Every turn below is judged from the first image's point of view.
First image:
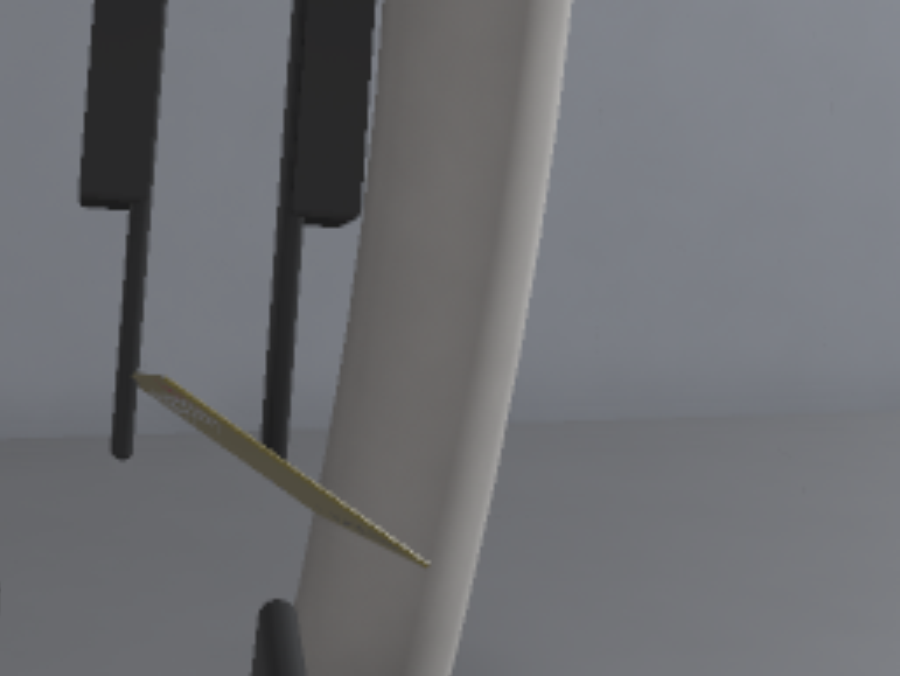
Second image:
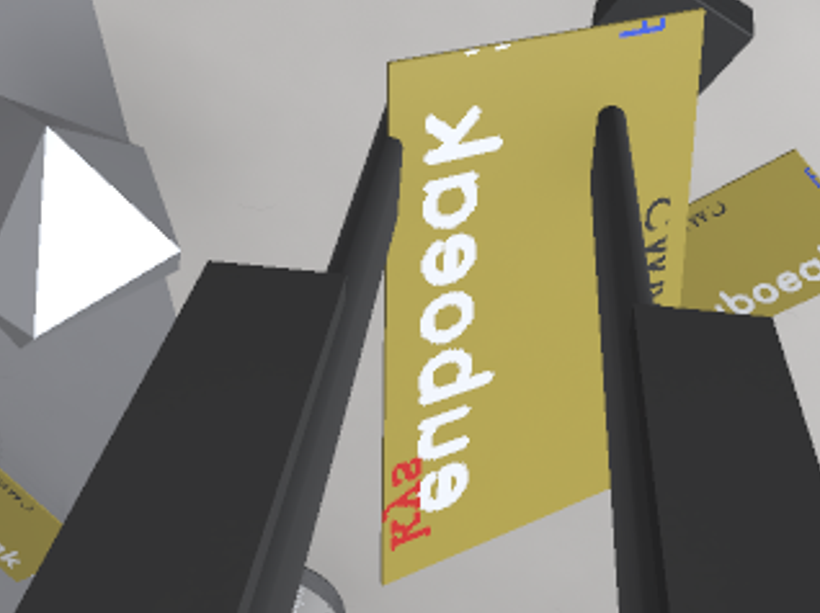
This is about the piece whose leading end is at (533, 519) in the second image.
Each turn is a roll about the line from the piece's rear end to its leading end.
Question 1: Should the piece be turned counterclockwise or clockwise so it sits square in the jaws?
Counterclockwise
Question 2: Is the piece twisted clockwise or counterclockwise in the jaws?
Clockwise
